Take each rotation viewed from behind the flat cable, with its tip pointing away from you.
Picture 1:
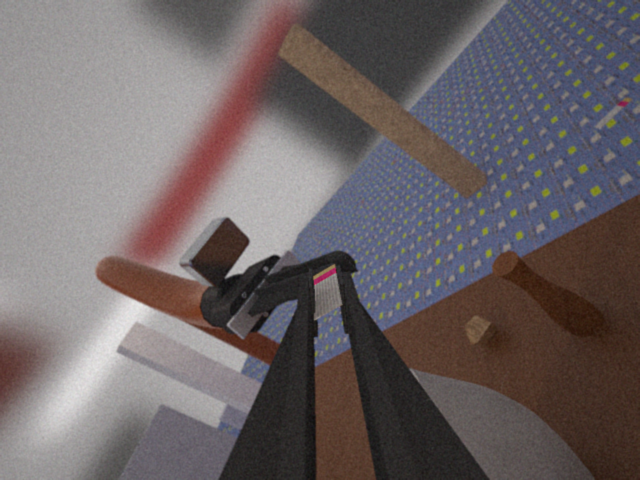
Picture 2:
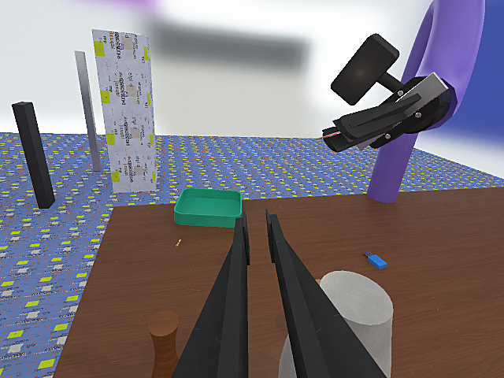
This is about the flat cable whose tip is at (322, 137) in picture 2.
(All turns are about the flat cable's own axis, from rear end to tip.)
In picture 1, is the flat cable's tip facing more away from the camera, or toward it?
away
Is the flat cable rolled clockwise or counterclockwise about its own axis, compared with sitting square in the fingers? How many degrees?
counterclockwise, 26°
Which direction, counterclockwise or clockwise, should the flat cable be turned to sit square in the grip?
clockwise
